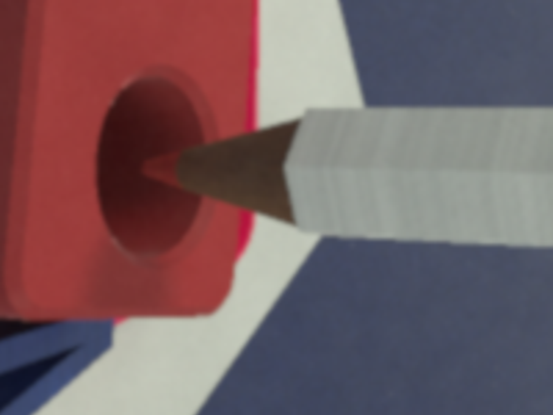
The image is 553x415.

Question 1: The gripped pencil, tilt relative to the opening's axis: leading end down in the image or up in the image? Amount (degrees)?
Up, 1°
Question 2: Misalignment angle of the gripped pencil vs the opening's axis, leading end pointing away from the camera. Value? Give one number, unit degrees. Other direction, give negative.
-3
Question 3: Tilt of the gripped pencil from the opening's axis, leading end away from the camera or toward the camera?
Toward
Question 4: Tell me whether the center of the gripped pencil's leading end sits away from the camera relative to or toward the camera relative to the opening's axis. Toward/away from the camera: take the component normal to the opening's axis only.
Toward
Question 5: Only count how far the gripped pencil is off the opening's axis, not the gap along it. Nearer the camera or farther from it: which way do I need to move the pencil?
Farther from it.
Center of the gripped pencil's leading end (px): (146, 168)
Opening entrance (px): (162, 166)
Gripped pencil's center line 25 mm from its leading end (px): (453, 176)
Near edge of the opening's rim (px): (103, 165)
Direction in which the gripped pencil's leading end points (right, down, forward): [-0.90, 0.01, 0.44]
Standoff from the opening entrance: 0.2 mm
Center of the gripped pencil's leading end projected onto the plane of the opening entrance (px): (144, 168)
